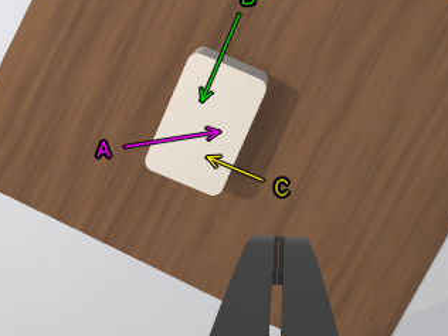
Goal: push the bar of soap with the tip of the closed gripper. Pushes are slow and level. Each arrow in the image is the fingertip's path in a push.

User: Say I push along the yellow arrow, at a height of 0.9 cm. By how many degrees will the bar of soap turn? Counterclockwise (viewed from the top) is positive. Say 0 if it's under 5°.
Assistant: -25

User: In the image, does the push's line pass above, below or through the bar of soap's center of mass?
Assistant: Below it

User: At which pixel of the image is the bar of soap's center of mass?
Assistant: [208, 119]

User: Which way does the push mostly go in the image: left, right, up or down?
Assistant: left

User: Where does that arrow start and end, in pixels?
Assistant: From [262, 180] to [207, 157]
